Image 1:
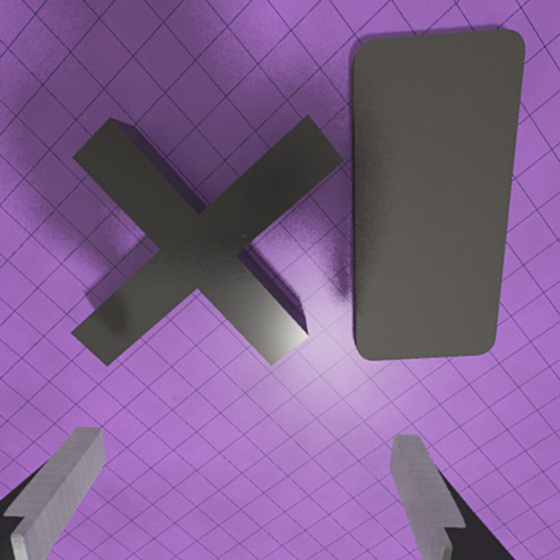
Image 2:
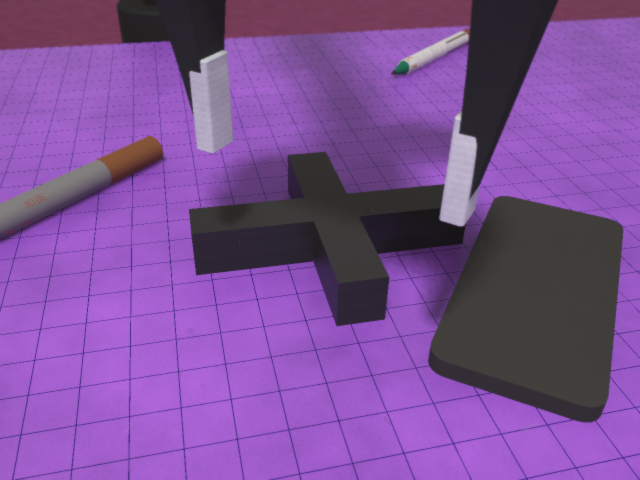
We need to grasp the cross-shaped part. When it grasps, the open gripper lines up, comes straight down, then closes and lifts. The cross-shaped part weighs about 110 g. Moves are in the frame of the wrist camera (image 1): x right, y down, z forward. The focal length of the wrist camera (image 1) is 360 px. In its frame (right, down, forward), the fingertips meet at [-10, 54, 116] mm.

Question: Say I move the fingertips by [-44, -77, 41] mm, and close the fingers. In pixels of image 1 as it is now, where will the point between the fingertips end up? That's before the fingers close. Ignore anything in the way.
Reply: [154, 228]

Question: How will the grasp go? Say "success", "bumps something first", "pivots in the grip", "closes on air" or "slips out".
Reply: bumps something first

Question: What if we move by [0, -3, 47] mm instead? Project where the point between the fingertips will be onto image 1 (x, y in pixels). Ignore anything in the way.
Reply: [256, 393]

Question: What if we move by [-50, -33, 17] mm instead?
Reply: [115, 336]

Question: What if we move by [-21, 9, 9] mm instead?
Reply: [189, 461]

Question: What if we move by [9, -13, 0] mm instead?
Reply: [276, 409]

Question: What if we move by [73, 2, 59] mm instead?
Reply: [409, 394]

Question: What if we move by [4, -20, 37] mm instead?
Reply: [264, 360]

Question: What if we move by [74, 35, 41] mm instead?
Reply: [426, 485]
